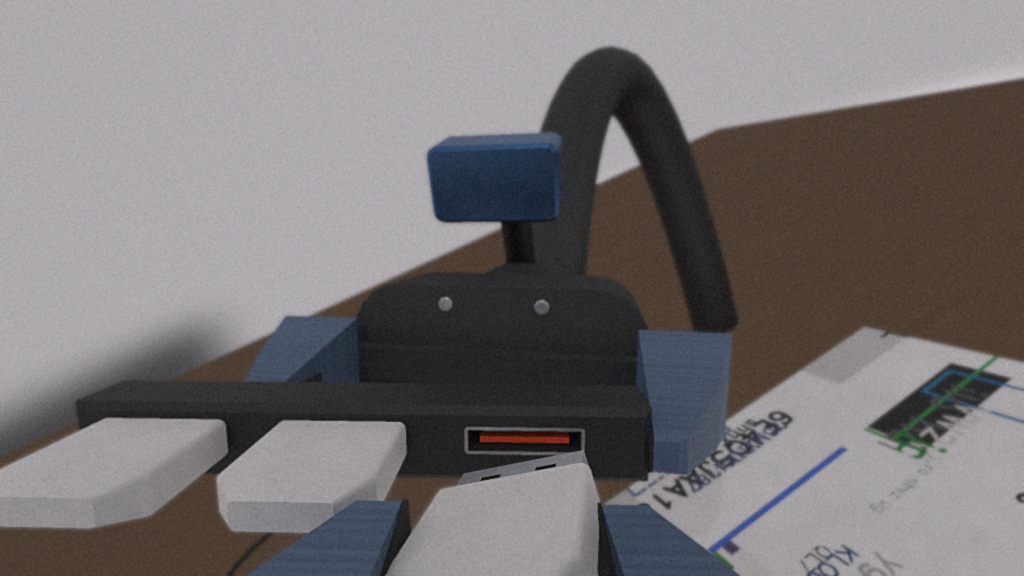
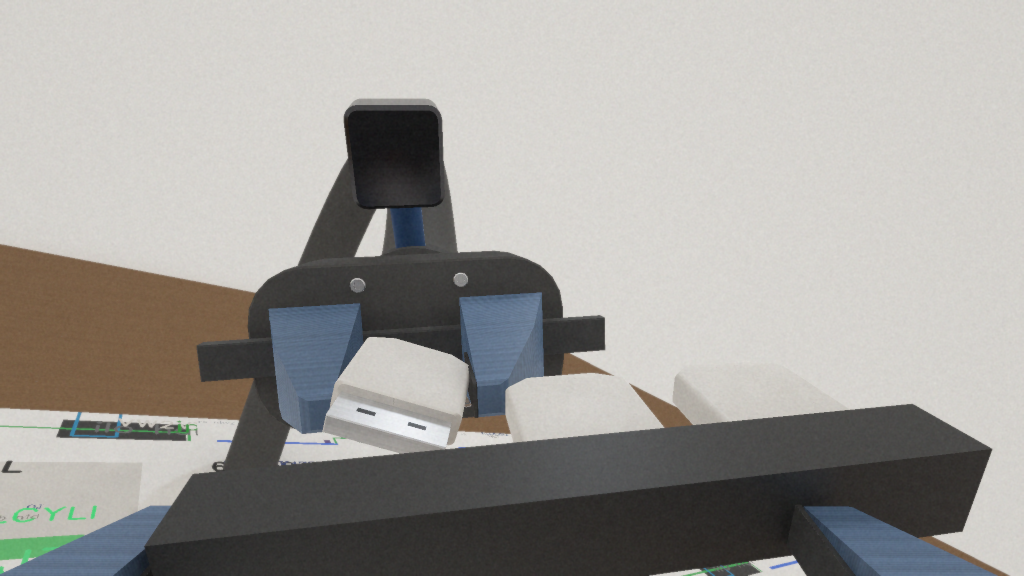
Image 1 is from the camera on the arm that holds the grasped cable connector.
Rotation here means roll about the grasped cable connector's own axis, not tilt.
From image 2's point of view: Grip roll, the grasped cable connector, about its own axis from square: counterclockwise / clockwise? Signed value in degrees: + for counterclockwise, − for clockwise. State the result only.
-18
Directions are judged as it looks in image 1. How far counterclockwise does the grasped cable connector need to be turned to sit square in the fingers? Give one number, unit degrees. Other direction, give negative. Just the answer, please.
-18
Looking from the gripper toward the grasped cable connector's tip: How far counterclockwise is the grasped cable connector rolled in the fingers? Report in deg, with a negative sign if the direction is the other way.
18
